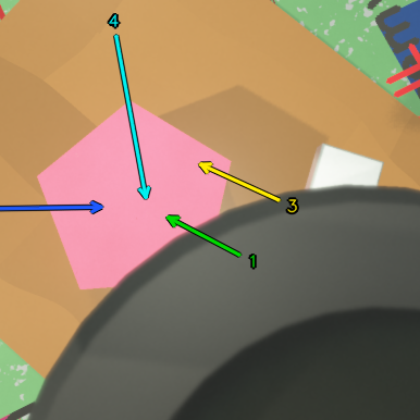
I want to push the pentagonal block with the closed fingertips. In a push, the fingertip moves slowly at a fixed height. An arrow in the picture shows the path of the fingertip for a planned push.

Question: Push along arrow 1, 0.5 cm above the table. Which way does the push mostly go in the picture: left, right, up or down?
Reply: left

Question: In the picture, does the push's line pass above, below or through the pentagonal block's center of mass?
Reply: Through it

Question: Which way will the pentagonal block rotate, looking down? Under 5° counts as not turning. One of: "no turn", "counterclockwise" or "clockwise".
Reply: no turn
